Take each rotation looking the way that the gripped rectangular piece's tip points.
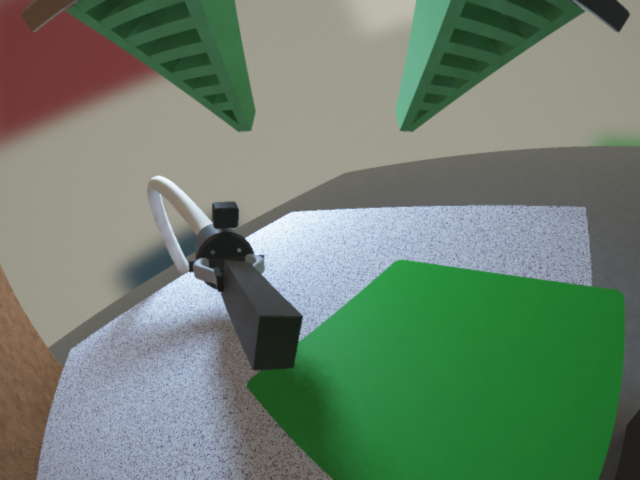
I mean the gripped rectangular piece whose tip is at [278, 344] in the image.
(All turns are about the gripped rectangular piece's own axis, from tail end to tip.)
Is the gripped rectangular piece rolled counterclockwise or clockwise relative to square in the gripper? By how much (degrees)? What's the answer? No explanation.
counterclockwise, 11 deg
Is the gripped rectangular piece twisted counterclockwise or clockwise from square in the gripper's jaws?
counterclockwise
